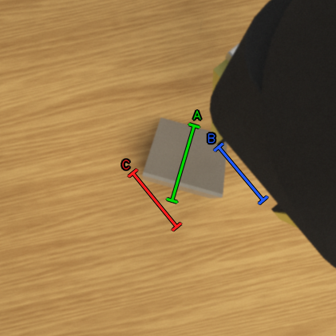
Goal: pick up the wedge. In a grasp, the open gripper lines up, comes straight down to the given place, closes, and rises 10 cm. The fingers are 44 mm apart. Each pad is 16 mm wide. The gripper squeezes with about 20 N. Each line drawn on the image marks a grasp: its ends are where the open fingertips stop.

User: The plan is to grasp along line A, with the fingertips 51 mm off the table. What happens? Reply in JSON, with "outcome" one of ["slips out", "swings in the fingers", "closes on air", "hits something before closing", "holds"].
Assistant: {"outcome": "closes on air"}
